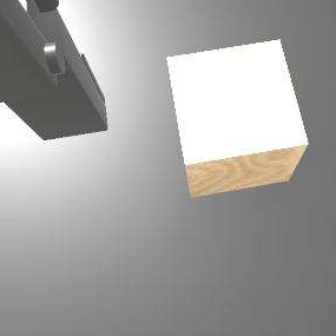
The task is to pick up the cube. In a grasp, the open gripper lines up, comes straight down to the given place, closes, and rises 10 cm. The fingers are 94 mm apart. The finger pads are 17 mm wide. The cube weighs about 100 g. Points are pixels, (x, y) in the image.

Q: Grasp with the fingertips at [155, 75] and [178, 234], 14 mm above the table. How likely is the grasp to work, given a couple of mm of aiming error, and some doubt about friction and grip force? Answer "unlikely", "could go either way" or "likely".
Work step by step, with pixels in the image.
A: Way in: clear.
The fingers overlap it by 42 mm from their tips.
They only catch its edge, so the first finger pushes it aside.
Answer: unlikely
